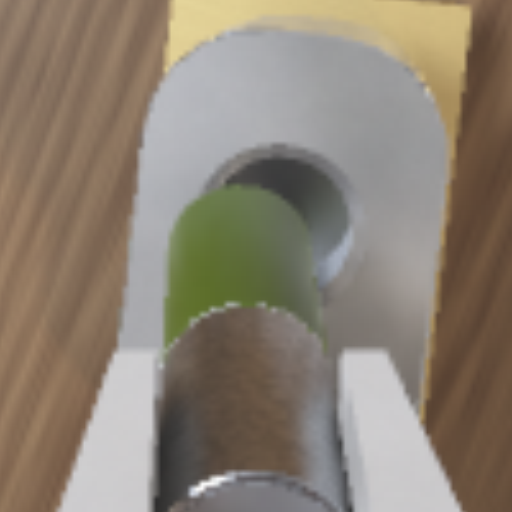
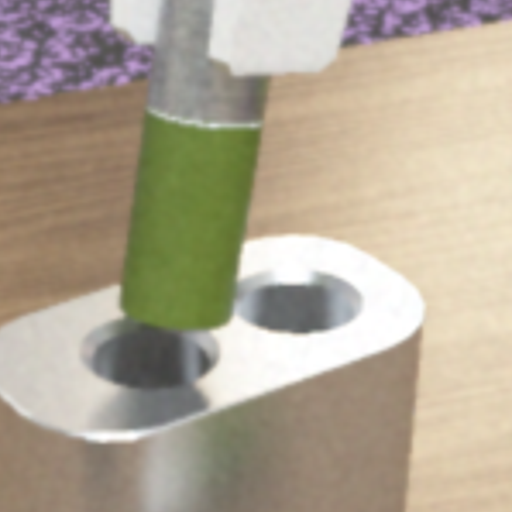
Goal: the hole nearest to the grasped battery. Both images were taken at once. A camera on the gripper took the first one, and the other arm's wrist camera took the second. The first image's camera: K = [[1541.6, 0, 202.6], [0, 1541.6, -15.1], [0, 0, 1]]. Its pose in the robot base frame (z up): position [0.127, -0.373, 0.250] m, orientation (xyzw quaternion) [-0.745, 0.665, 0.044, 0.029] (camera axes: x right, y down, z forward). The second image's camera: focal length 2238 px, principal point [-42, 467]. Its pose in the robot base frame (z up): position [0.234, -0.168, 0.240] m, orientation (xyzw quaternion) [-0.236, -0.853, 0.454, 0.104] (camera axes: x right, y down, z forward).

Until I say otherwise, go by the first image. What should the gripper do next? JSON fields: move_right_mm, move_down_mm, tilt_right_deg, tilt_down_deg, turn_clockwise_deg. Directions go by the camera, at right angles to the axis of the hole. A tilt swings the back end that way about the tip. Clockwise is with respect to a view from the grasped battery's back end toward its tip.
{"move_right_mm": 3.6, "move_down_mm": -0.8, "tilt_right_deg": -6, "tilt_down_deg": -15, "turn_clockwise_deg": 0}
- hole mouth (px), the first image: [278, 231]
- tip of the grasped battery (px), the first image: [239, 250]
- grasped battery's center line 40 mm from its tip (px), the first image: [251, 482]
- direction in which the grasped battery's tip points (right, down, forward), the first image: [0.00, -0.26, 0.96]
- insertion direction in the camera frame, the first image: [0.10, -0.01, 0.99]
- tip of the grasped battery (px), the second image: [174, 315]
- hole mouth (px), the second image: [150, 350]
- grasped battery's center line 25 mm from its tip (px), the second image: [204, 116]
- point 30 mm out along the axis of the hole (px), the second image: [152, 135]
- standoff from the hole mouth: 0.66 cm
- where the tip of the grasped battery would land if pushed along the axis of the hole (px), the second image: [173, 360]
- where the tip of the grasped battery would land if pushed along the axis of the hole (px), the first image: [244, 238]
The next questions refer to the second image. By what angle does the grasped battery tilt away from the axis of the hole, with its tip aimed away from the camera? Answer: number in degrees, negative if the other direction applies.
-14
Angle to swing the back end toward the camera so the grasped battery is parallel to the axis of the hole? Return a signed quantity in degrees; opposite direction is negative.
+14
